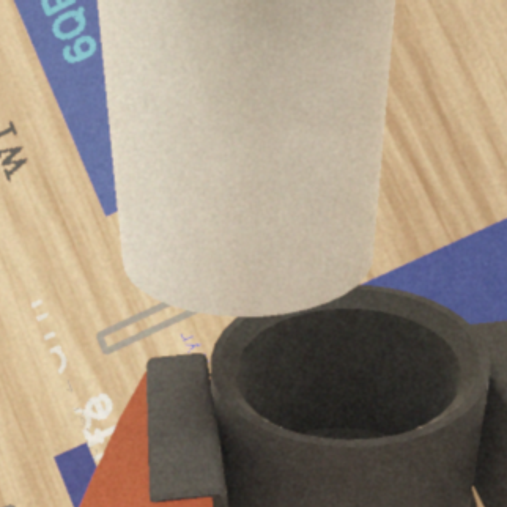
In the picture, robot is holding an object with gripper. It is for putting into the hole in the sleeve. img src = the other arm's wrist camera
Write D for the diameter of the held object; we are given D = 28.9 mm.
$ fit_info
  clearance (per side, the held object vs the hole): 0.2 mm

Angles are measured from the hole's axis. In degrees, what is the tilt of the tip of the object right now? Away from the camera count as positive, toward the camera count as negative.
-2°
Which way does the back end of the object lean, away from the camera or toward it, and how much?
Away from the camera, 2 degrees.
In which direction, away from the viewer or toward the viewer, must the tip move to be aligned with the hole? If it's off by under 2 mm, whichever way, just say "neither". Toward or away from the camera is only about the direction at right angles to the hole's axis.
Away
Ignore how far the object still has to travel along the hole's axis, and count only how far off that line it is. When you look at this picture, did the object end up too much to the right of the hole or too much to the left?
left
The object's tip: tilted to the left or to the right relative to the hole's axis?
Left
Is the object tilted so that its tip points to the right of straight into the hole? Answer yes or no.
no
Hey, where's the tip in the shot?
(247, 252)
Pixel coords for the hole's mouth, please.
(347, 356)
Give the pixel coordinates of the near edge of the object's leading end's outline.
(241, 316)
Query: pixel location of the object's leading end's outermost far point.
(251, 200)
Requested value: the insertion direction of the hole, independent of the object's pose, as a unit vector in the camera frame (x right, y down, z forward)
[0.08, 0.75, 0.65]
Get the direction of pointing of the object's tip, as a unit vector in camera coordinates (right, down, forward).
[0.04, 0.78, 0.62]
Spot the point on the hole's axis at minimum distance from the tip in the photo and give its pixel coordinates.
(350, 233)
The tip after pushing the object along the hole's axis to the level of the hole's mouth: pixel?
(253, 374)
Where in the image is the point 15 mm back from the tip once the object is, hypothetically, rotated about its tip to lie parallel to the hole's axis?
(240, 126)
